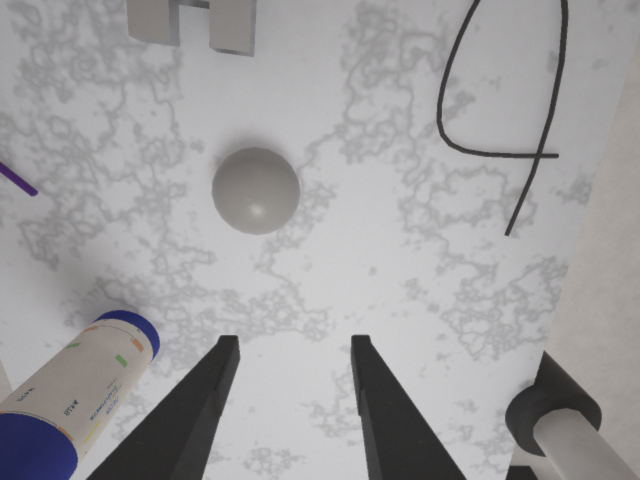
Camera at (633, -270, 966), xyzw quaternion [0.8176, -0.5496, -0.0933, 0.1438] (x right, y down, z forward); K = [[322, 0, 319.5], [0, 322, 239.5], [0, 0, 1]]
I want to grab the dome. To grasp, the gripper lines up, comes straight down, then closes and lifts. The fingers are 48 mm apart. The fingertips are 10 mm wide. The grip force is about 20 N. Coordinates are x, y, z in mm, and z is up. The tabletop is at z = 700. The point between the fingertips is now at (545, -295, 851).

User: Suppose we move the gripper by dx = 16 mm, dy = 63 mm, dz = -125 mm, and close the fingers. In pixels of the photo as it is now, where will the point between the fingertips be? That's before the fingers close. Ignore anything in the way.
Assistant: (236, 197)

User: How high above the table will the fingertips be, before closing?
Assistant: 26 mm

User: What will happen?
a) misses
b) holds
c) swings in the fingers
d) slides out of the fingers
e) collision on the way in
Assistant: e
